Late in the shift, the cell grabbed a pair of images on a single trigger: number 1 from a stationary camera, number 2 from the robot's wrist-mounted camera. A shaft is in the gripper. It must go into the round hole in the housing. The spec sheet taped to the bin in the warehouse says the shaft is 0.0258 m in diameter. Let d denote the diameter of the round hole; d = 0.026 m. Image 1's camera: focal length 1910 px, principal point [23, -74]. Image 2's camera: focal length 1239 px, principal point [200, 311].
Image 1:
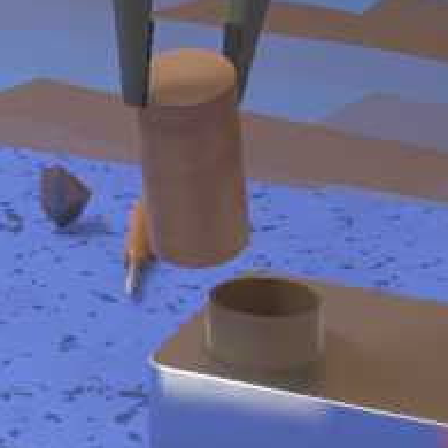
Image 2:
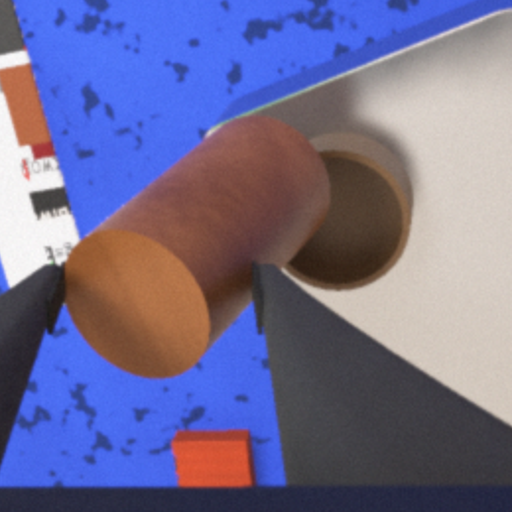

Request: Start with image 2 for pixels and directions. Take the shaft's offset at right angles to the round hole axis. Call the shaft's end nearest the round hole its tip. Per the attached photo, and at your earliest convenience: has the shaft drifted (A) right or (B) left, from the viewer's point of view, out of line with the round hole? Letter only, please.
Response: B
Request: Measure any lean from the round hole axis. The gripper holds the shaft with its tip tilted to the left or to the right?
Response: The tip is tilted to the right.
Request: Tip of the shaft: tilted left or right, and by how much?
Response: Right by 12°
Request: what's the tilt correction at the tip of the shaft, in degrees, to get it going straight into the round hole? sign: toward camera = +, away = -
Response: -13°
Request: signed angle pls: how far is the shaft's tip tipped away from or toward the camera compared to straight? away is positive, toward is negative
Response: -13°
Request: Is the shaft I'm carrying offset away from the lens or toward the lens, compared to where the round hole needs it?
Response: It's offset toward the lens.
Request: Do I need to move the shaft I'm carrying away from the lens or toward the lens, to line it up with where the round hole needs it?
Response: I need to move it away from the lens.
